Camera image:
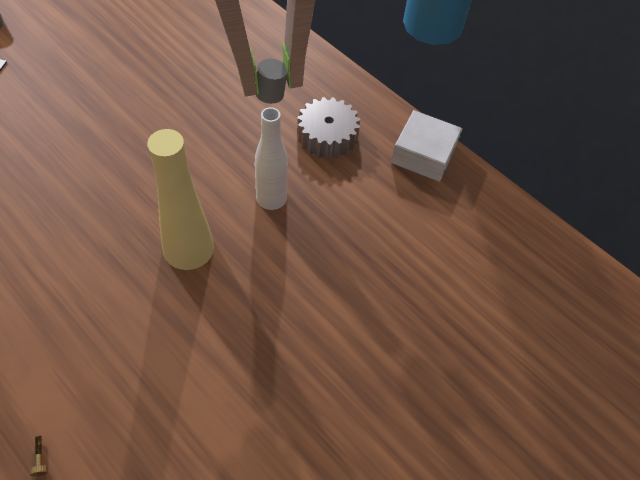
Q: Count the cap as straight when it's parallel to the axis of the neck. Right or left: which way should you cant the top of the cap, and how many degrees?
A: Left, 6 degrees
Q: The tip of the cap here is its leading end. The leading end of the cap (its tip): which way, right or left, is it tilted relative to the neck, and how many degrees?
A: Left, 6°
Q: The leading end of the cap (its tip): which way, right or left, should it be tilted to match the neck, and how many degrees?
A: Right, 6°
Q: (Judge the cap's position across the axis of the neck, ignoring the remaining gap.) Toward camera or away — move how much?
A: 3.9 mm toward the camera.
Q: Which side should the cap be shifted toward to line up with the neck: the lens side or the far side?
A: the lens side
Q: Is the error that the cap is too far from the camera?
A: Yes
